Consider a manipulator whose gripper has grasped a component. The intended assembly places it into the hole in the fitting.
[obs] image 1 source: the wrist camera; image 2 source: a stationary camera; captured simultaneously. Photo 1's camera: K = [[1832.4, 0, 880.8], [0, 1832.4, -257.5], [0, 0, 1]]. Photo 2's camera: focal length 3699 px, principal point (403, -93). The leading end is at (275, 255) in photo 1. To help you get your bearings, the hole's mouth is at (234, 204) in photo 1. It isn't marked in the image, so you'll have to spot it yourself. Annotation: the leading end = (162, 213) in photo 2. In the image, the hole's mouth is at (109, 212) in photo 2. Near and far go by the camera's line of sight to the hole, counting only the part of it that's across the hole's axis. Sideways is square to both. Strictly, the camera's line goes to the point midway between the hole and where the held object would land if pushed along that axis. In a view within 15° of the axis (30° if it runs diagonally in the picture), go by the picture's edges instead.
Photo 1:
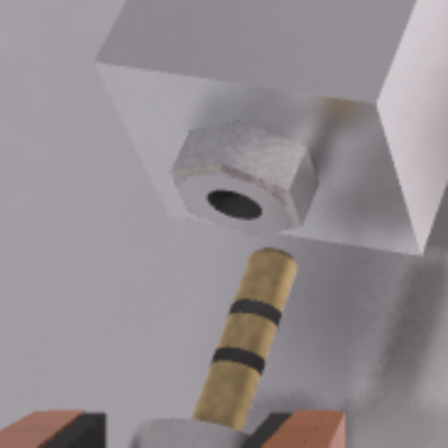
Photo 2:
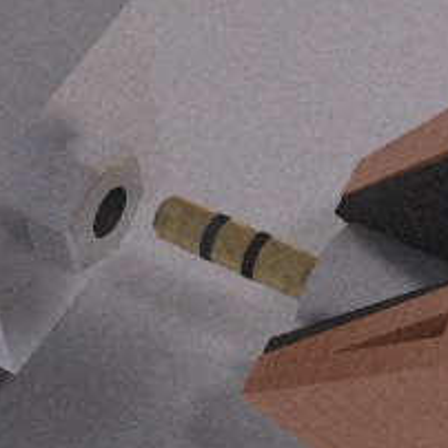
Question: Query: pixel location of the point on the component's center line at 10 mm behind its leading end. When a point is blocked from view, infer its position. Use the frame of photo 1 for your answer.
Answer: (228, 390)
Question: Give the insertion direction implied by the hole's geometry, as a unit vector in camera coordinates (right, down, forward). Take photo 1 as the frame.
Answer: [0.14, -0.71, 0.69]
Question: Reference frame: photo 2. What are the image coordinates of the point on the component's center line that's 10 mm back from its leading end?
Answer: (281, 266)
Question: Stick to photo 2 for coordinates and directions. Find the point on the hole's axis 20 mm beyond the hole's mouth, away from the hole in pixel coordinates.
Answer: (344, 323)
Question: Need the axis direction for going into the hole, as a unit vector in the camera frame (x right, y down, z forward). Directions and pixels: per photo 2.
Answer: [-0.85, -0.36, 0.39]
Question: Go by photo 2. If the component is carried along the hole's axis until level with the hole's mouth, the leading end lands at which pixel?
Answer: (140, 203)
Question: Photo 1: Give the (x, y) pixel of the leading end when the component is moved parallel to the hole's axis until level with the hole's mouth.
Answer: (285, 231)
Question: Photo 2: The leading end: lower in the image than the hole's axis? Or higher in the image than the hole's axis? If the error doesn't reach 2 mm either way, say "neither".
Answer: neither
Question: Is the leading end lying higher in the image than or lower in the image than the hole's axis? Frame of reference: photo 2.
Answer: higher
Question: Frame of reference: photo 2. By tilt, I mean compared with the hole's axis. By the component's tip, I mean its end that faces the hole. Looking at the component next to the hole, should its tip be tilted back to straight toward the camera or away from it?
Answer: Its tip should be tilted back away from the camera.
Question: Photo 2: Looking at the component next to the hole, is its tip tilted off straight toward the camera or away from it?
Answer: Its tip is tilted off toward the camera.
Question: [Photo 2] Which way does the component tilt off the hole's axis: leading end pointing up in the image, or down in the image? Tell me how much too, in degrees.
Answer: 1° down
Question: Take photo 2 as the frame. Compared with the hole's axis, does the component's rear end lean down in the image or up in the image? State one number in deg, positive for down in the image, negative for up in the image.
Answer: -1
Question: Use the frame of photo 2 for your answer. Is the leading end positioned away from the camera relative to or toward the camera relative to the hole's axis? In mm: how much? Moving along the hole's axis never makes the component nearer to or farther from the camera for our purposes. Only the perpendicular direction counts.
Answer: 4 mm away
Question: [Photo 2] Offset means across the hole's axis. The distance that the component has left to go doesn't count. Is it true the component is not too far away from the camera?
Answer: No
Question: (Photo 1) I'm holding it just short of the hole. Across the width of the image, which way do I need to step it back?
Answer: To the left.
